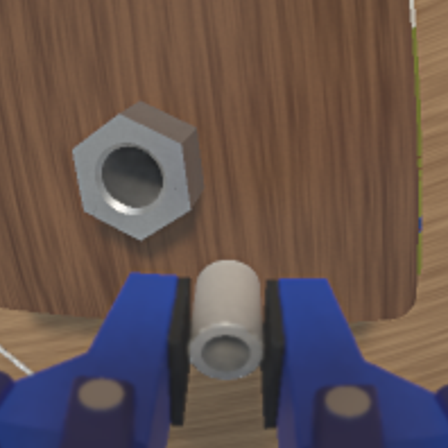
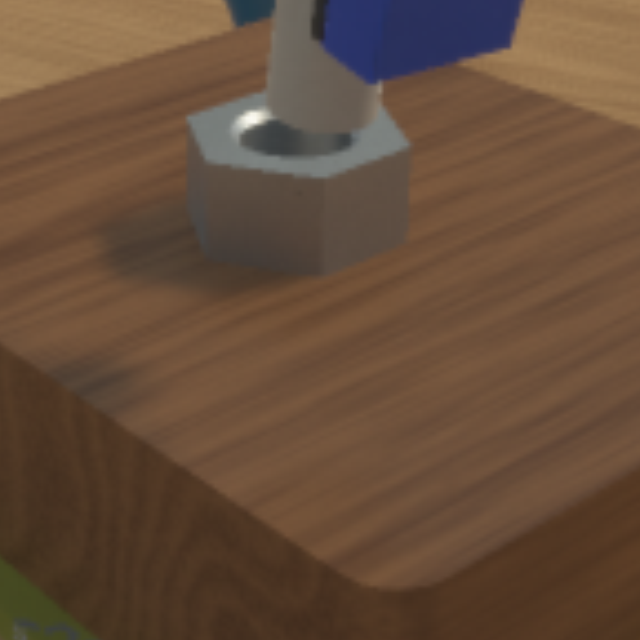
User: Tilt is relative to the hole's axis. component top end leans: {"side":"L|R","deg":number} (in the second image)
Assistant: {"side":"R","deg":5.1}
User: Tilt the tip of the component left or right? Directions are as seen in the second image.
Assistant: Right
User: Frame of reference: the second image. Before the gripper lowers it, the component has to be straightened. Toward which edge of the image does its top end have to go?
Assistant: Left
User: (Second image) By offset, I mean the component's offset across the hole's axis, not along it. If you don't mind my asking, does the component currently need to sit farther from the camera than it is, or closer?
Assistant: farther
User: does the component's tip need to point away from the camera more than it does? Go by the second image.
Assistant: no
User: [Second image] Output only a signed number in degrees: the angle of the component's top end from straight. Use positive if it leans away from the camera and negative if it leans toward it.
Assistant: -8.3
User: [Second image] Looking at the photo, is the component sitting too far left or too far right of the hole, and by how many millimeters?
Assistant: Too far right, 2.7 mm
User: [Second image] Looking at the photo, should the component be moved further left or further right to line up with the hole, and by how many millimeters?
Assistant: Further left, 2.7 mm
